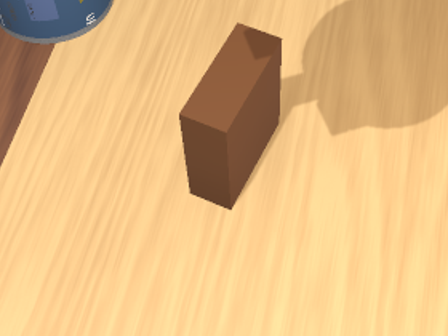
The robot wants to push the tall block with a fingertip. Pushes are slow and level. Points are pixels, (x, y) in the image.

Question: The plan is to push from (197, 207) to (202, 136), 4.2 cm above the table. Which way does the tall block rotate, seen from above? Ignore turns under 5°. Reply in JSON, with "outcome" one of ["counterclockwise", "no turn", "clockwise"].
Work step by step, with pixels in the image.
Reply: In the image, it goes mostly up.
The center of mass is at (234, 118). Projected to the push's height, it's at (233, 111).
The push's line passes left of the center of mass.
Pushing up, left of the center of mass, turns it clockwise.
Answer: {"outcome": "clockwise"}
